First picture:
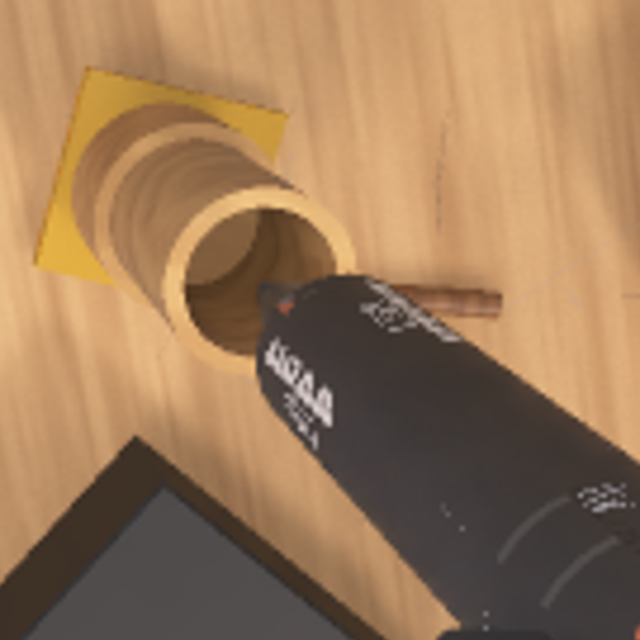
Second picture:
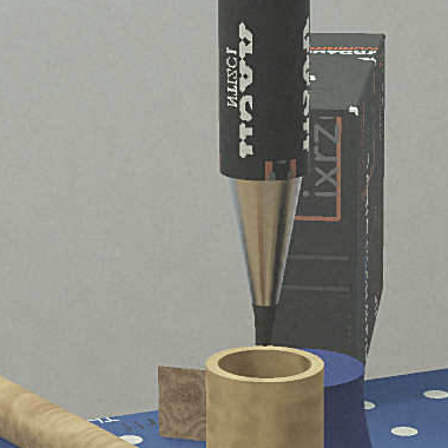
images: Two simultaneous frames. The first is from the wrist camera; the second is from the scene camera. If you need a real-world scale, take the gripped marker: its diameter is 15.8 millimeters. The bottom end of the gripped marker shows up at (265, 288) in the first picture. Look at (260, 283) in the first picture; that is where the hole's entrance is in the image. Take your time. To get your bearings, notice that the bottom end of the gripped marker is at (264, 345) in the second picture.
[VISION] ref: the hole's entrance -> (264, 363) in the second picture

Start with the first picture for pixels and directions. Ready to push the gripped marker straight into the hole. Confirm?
Yes. It's lined up and straight, so guide it straight in.
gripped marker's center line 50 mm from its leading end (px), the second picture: (264, 71)
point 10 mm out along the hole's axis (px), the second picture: (264, 310)
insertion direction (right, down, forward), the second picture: [0.04, 0.97, 0.22]
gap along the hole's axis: 3.4 mm
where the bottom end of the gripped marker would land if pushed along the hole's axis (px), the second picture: (265, 363)
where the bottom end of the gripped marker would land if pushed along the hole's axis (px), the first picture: (258, 282)
